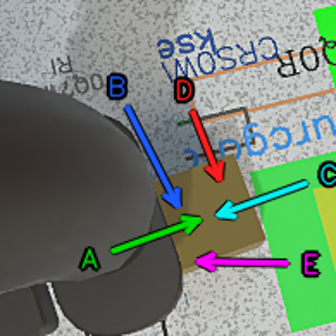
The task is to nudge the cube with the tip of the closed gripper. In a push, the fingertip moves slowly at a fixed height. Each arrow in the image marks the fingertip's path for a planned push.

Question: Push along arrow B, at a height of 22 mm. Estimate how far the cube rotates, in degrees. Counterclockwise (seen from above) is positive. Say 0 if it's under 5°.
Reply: 15
